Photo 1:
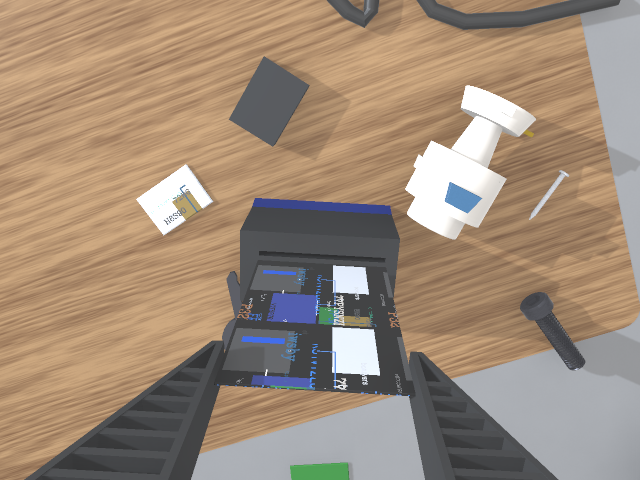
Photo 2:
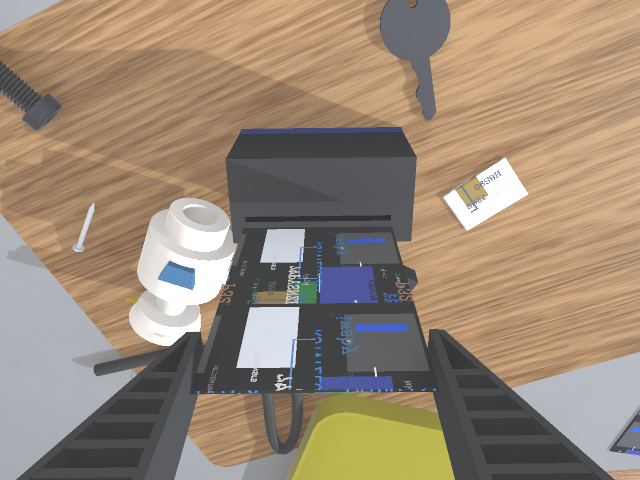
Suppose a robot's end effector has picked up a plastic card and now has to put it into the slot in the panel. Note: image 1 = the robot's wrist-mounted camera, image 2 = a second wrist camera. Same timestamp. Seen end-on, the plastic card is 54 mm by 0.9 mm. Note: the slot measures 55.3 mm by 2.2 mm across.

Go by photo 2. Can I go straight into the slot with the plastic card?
Yes. It's lined up and straight, so guide it straight in.
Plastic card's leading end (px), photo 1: x=321, y=264
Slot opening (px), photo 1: x=322, y=256
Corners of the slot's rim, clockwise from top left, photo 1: x=259, y=250, x=385, y=257, x=384, y=262, x=259, y=255
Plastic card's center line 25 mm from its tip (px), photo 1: x=320, y=290
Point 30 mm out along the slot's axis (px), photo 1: x=320, y=286
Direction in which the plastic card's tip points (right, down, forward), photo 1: [0.02, -0.35, 0.94]
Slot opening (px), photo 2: x=317, y=218
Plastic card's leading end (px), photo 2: x=317, y=228
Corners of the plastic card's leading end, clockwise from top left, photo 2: x=247, y=227, x=388, y=226, x=388, y=228, x=247, y=230
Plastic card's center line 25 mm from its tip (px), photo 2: x=317, y=260
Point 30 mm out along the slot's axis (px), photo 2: x=317, y=255
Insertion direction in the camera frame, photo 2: [0.00, -0.44, 0.90]
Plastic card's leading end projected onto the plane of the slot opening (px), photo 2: x=317, y=218
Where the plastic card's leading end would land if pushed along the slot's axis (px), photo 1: x=322, y=256
